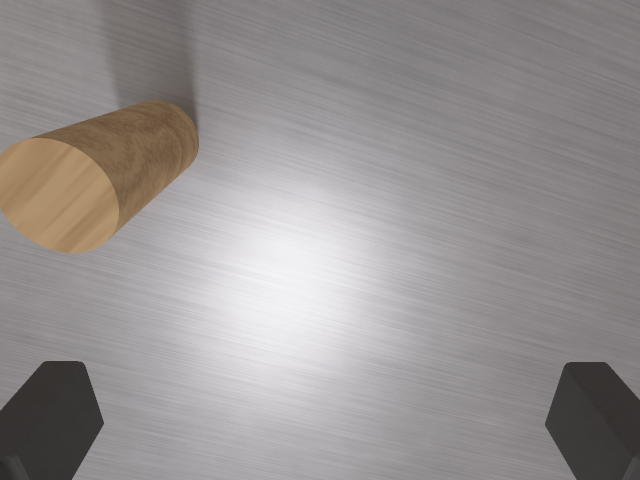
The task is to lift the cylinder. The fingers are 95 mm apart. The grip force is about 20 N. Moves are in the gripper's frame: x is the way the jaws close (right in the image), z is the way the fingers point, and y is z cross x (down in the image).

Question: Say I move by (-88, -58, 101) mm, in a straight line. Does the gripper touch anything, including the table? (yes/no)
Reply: yes

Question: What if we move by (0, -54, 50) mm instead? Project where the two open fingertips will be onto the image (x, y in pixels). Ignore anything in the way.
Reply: (142, 92) and (505, 91)

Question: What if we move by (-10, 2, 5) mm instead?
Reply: (66, 384) and (495, 385)
